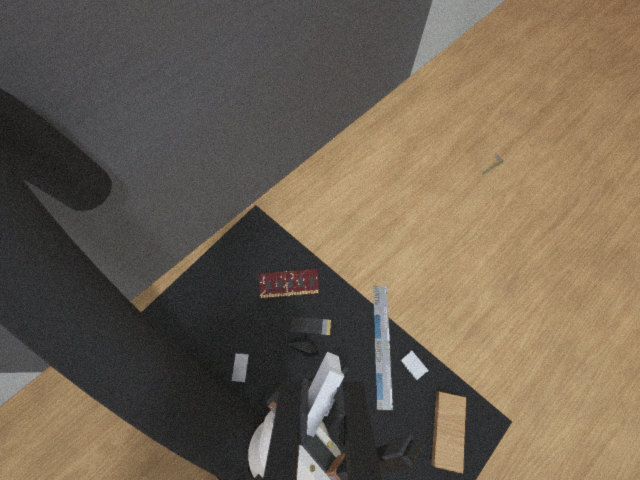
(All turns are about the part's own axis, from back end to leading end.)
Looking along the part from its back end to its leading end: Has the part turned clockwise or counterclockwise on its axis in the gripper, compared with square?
Clockwise
